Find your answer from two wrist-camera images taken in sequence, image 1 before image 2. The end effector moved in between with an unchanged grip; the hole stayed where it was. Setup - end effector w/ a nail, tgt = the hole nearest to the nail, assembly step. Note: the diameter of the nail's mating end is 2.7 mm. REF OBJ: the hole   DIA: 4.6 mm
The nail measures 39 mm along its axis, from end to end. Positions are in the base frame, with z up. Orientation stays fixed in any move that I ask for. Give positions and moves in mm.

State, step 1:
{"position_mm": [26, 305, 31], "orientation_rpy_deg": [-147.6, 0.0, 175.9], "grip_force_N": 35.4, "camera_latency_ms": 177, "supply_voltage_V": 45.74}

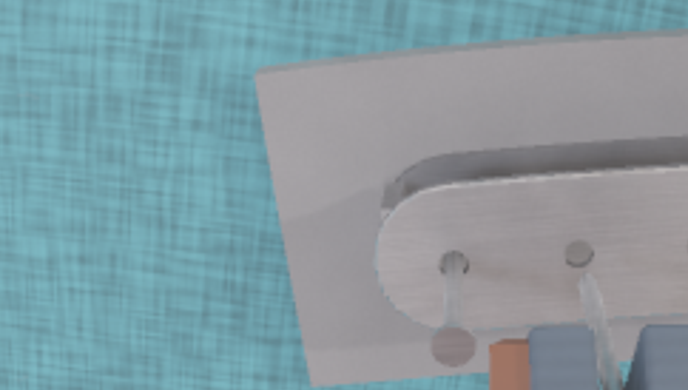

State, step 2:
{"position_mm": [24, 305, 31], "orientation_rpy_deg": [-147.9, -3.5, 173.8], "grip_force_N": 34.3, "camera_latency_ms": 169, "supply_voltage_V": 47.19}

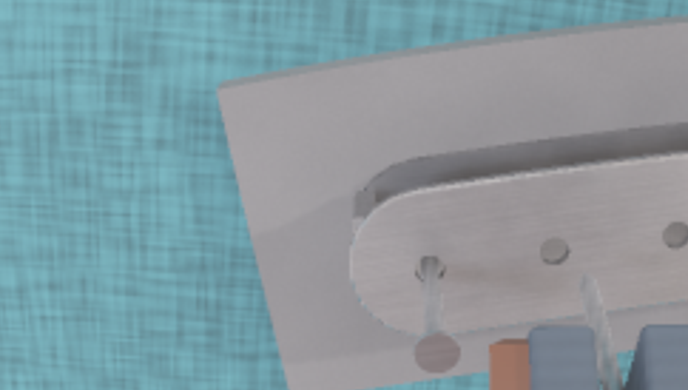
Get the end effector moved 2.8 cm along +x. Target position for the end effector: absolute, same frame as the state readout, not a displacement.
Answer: [52, 305, 31]
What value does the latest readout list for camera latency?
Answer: 169 ms
